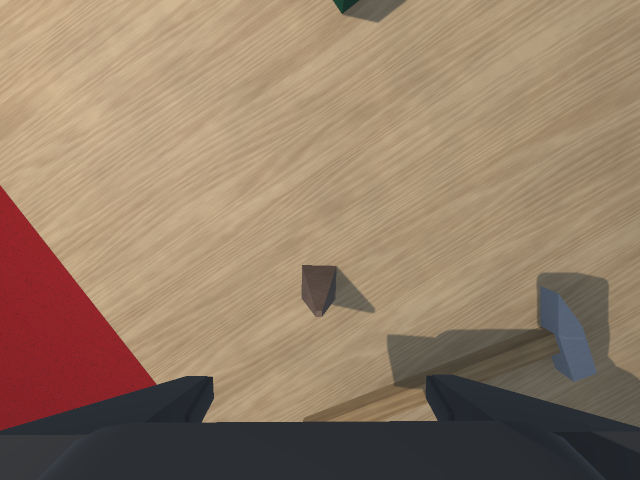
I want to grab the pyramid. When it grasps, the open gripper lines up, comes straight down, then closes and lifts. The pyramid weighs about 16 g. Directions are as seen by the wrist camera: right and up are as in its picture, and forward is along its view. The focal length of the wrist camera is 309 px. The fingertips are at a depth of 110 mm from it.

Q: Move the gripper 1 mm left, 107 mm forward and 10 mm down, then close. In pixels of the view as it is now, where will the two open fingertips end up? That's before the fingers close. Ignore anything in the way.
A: (265, 328) and (372, 328)

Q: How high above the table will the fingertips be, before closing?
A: 60 mm

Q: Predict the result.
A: The fingers miss it, and close on air.
